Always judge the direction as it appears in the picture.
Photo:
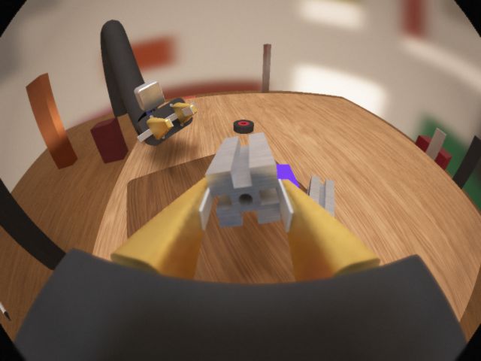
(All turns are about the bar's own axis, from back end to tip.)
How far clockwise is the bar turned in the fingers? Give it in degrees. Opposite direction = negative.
-10.8
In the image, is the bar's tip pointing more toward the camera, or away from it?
away
